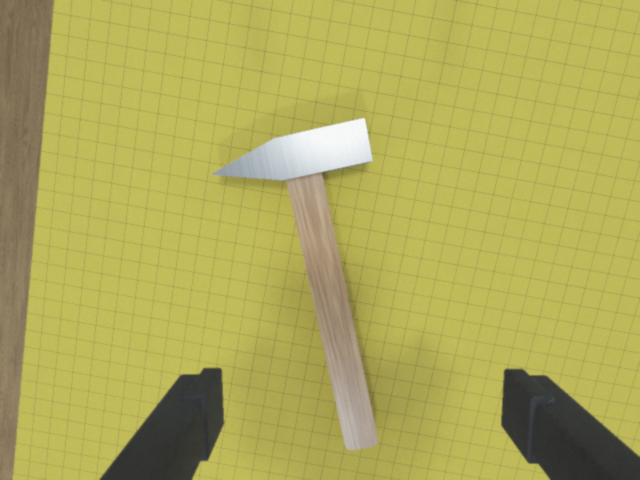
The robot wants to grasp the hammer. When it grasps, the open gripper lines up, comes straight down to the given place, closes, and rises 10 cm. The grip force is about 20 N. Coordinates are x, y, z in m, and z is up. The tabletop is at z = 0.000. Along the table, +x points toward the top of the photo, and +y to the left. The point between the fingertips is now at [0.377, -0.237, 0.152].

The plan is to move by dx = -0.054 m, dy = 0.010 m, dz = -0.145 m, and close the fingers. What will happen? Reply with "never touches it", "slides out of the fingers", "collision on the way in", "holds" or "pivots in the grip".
pivots in the grip

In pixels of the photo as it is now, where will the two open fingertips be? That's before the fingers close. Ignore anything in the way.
[265, 361] and [391, 361]

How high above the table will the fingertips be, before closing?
0.007 m

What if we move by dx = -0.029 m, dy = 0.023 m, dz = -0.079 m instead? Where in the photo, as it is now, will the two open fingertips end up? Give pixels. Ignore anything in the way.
[220, 369] and [386, 370]

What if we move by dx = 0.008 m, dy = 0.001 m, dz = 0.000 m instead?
[218, 371] and [498, 372]

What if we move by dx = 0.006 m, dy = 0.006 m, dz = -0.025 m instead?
[223, 346] and [456, 346]

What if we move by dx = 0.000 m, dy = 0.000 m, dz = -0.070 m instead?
[260, 321] and [439, 321]
